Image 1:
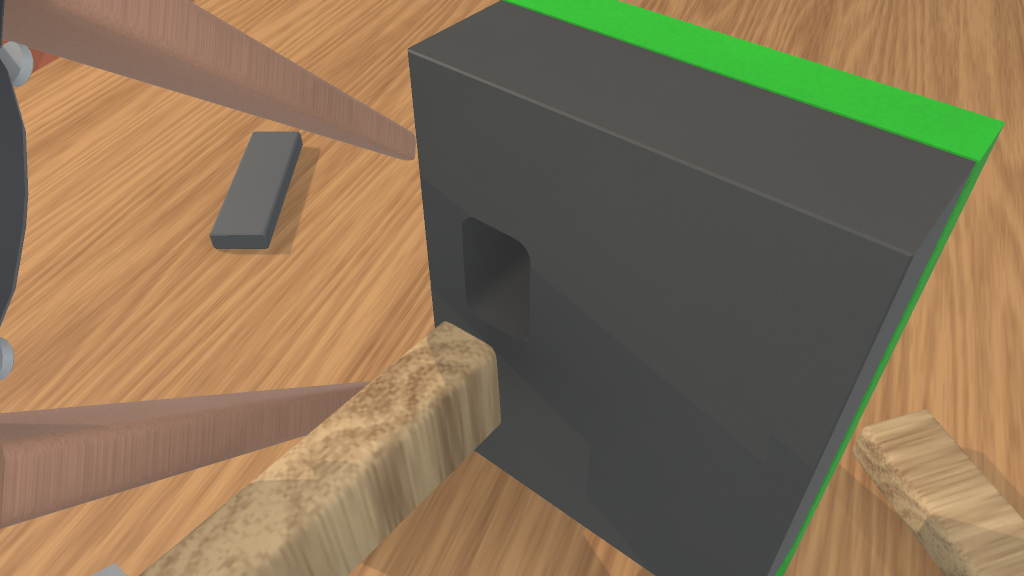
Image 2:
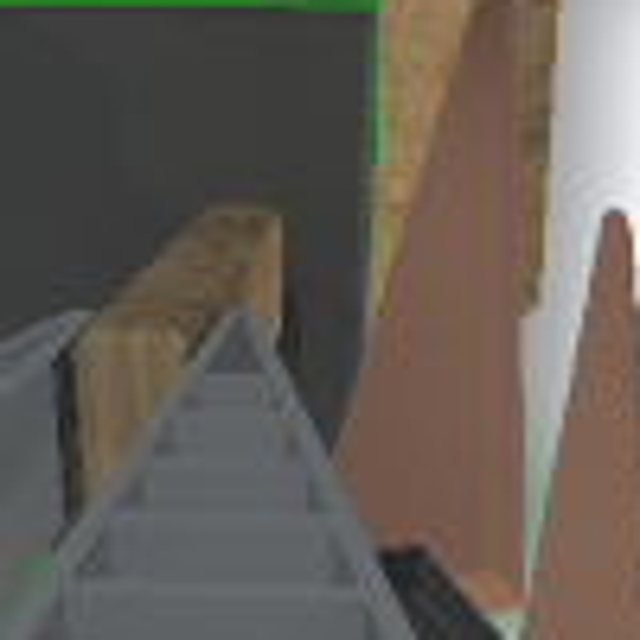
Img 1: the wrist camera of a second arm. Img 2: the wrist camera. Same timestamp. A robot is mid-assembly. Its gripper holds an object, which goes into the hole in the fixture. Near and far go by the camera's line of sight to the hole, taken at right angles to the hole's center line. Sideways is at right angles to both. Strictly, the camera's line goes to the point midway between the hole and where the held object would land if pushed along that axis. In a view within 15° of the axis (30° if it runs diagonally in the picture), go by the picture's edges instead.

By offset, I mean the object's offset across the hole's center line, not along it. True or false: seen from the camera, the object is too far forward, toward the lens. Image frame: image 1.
False
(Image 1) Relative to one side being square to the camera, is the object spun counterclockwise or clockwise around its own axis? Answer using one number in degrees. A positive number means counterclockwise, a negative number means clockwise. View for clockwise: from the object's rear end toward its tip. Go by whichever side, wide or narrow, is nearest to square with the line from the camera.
+33
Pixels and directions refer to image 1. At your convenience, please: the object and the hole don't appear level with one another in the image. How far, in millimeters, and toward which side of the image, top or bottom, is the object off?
Toward the bottom, 9.7 mm
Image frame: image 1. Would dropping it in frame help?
No
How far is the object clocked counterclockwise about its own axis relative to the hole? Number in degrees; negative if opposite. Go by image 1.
+2
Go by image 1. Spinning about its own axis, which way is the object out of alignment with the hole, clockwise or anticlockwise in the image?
It's out anticlockwise.
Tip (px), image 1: (473, 372)
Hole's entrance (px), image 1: (496, 281)
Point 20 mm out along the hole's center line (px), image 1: (416, 347)
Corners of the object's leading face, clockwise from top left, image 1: (444, 319), (495, 348), (501, 423), (454, 394)
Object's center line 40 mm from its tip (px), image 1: (303, 528)
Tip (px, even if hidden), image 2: (241, 272)
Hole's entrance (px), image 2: (254, 357)
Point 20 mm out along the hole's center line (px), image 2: (236, 392)
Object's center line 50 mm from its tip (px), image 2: (184, 355)
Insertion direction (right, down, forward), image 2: [0.02, -0.35, 0.94]
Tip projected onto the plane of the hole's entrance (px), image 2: (249, 261)
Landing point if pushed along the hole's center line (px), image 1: (501, 347)
